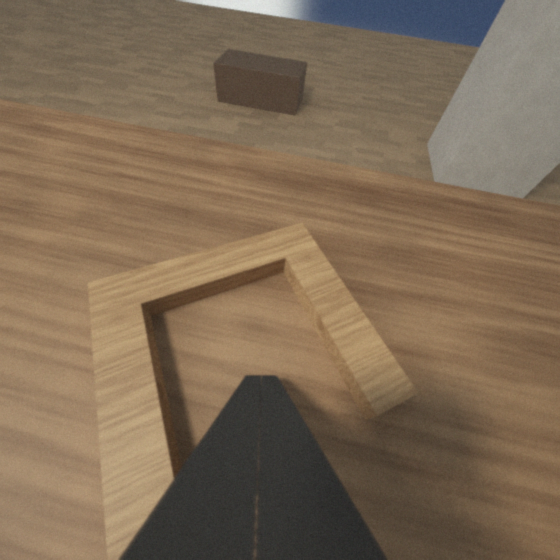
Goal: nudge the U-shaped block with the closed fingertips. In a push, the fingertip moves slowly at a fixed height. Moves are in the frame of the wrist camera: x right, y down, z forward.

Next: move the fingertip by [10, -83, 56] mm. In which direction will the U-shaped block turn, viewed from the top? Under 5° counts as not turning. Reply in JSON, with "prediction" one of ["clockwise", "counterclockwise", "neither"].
{"prediction": "counterclockwise"}

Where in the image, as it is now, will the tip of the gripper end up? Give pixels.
[281, 228]

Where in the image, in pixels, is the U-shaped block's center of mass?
[233, 319]
